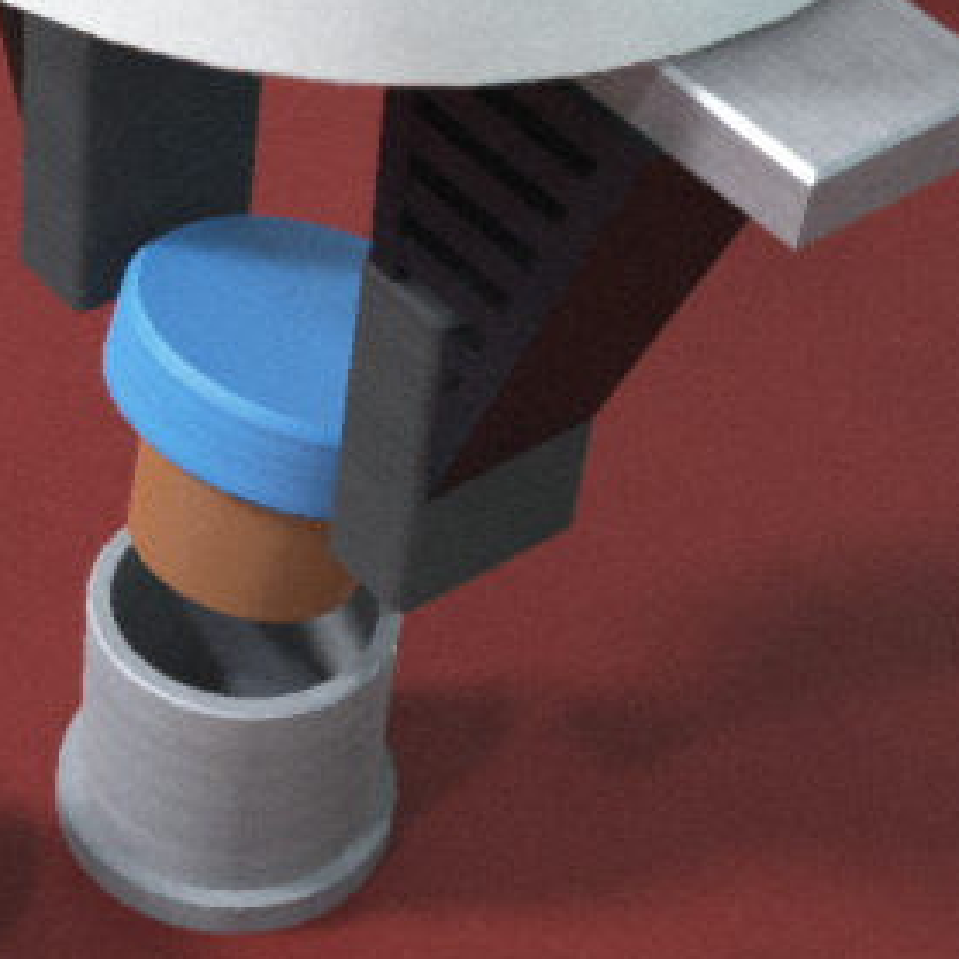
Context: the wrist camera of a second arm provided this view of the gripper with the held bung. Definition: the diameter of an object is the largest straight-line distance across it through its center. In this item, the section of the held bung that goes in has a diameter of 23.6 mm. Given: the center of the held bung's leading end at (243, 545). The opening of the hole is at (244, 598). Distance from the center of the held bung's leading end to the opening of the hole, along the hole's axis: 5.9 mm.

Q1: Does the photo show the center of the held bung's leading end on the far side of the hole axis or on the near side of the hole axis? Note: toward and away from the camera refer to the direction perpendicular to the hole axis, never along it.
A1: far side
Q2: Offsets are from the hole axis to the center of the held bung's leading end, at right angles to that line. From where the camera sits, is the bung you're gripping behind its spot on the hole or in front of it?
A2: Behind
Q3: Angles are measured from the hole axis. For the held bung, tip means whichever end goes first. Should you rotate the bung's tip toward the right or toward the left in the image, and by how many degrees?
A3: Toward the right, 11°
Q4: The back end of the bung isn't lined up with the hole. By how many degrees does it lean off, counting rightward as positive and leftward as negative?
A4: +11°
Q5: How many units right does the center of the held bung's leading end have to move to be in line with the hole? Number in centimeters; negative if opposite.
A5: 0.05
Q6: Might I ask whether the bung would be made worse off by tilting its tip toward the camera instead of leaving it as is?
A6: Yes
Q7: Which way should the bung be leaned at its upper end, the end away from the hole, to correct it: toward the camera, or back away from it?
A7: Toward the camera
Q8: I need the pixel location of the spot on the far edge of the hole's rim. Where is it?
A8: (253, 505)
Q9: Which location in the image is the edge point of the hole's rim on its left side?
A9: (110, 585)
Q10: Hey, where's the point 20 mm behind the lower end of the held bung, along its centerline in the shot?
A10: (306, 358)
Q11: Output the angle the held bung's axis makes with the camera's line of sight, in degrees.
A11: 55°
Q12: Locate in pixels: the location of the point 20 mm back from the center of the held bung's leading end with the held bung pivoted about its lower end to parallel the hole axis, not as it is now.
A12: (260, 374)
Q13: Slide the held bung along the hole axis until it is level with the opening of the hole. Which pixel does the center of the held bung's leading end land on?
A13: (239, 592)
